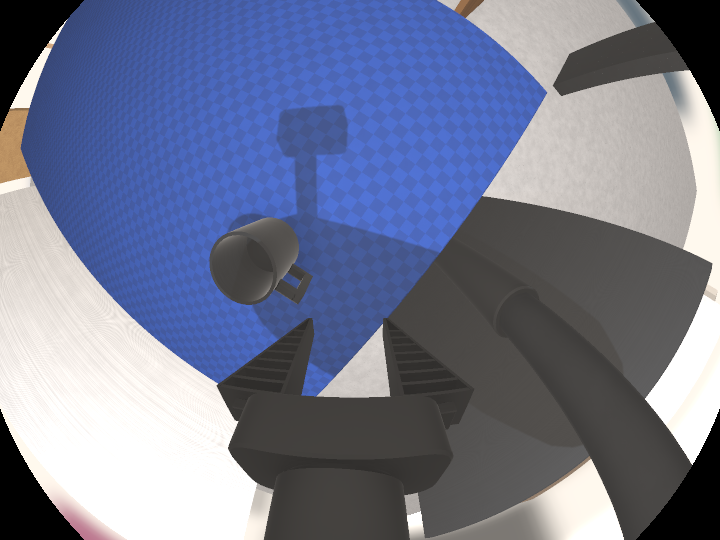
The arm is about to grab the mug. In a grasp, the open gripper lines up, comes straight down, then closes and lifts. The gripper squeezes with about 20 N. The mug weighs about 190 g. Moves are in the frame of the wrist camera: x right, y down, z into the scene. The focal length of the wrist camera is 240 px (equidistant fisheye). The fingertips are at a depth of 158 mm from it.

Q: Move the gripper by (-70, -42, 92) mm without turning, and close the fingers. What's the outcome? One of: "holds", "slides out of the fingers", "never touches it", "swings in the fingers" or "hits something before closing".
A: holds
